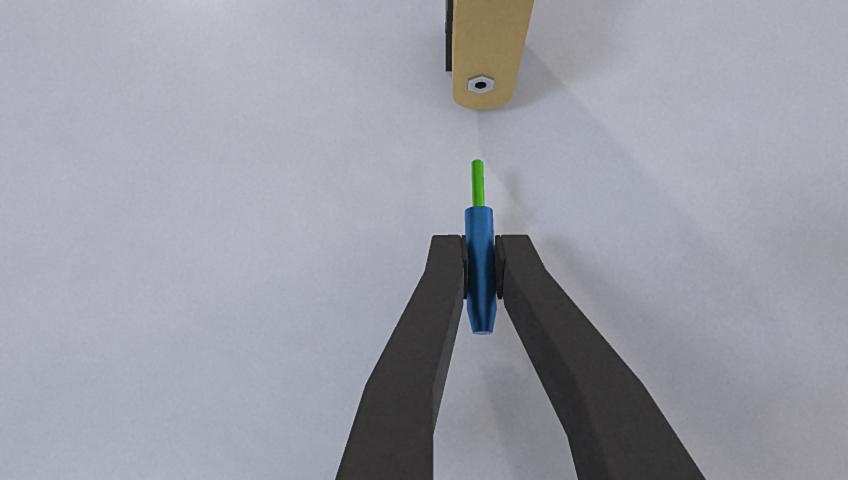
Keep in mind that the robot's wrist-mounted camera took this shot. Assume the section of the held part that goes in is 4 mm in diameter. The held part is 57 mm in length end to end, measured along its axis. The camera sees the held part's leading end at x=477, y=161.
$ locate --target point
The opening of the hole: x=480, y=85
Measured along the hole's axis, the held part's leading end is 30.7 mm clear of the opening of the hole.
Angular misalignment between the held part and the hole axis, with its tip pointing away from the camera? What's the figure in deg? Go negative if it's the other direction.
0.0

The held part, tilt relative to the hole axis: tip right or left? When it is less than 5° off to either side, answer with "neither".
neither

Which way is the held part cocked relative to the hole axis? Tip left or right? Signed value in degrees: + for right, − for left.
0.0

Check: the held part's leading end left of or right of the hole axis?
left

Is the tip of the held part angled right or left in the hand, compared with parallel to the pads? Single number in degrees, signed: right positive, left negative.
0.0

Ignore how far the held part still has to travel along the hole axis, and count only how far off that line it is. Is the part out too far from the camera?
No

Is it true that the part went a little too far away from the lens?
No
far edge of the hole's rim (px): x=480, y=88
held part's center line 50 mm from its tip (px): x=481, y=309
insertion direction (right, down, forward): [0.00, -0.94, 0.33]
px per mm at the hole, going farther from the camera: 1.7
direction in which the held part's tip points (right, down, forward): [0.00, -0.94, 0.33]
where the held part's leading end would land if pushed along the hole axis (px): x=474, y=83
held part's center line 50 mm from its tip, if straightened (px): x=481, y=309
